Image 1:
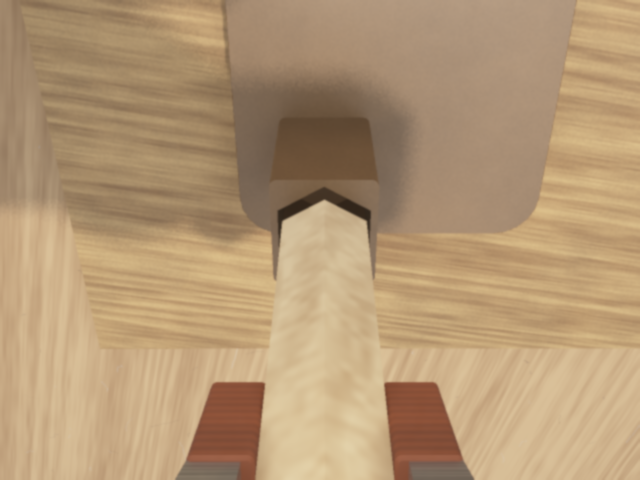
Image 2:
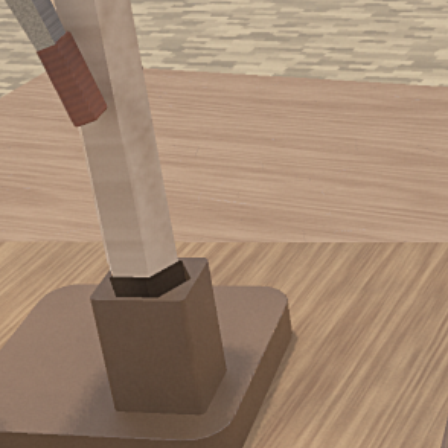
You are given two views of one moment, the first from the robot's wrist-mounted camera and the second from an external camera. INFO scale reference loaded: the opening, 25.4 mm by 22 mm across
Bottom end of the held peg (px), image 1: x=324, y=241
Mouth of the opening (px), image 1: x=324, y=233
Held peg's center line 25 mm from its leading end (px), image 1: x=324, y=308
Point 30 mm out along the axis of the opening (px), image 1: x=324, y=311
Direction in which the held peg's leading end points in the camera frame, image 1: [0.00, -0.52, 0.85]
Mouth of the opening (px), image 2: x=149, y=278
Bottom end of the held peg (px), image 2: x=142, y=260
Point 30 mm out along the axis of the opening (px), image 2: x=131, y=183
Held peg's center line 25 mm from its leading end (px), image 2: x=126, y=181
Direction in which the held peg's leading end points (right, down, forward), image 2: [0.14, 0.86, 0.49]
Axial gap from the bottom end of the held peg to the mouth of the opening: 6 mm
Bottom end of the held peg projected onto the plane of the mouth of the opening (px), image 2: x=145, y=278
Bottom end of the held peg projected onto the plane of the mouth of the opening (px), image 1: x=324, y=229

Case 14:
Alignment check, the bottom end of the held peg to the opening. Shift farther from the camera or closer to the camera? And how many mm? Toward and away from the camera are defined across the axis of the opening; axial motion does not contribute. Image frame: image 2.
1 mm closer

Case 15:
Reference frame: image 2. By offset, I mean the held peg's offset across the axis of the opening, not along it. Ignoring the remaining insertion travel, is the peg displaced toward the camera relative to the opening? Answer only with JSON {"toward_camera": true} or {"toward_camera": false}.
{"toward_camera": false}

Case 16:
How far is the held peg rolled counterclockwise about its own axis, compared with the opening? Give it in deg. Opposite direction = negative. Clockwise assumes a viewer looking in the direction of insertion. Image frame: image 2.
0

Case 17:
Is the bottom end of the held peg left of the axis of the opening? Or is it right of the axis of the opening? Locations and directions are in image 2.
Left
